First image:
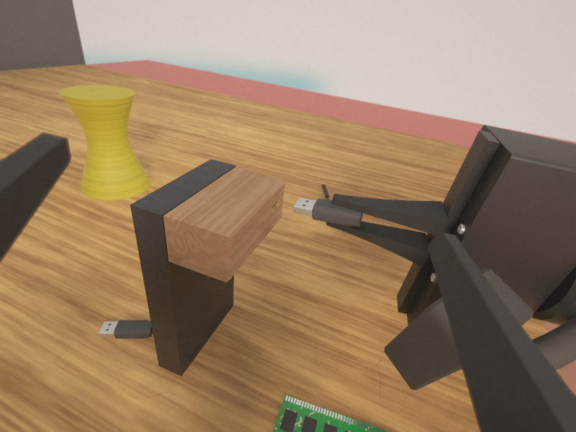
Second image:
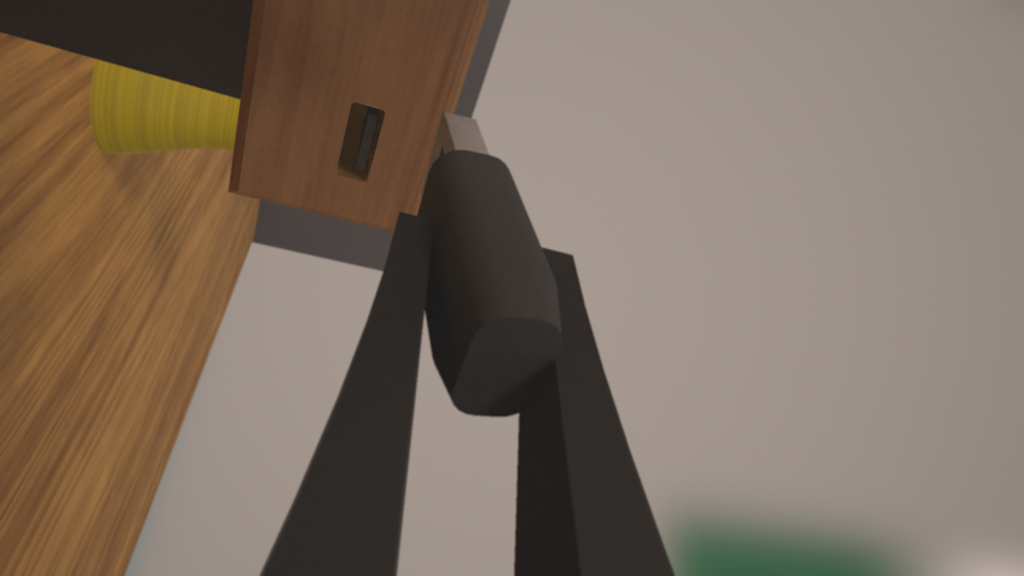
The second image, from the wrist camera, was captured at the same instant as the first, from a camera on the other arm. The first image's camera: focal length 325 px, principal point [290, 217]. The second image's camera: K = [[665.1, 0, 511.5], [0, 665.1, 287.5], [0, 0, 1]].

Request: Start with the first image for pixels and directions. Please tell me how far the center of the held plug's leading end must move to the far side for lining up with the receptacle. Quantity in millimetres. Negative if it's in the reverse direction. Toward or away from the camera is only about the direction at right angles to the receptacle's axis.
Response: 13.6

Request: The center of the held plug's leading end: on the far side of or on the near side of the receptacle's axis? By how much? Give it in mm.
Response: Near side, 13.6 mm

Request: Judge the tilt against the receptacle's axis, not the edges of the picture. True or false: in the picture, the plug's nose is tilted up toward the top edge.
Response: False

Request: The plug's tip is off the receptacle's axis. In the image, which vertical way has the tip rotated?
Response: Down

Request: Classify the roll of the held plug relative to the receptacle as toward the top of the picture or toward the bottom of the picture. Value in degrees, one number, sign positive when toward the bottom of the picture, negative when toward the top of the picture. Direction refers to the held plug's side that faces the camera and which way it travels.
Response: 2.0

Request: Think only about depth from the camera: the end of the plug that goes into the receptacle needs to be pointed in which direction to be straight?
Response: Toward the camera

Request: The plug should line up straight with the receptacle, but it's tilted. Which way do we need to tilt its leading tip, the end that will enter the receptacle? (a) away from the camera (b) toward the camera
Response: b

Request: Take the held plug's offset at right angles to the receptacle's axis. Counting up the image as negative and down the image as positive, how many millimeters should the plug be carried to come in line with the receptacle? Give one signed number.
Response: +4.2 mm

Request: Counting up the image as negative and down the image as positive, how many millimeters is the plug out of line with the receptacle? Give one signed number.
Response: -4.2 mm
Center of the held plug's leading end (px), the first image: [296, 204]
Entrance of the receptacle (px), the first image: [275, 206]
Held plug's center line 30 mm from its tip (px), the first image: [345, 214]
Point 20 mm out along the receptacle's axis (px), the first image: [304, 214]
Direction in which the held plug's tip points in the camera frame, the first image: [-0.93, -0.19, 0.31]
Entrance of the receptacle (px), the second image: [359, 143]
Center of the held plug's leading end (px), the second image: [447, 157]
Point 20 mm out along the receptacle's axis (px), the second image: [348, 209]
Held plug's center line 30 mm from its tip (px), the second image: [487, 302]
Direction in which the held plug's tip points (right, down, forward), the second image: [-0.20, -0.62, 0.76]
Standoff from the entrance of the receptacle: 16.9 mm
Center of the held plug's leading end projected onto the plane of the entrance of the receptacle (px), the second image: [444, 107]
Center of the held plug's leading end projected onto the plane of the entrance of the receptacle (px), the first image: [271, 197]

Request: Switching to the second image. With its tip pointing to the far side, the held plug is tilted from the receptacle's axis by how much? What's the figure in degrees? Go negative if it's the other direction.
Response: -0.8

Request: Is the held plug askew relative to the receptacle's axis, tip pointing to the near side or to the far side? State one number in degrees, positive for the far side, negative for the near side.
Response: -0.8
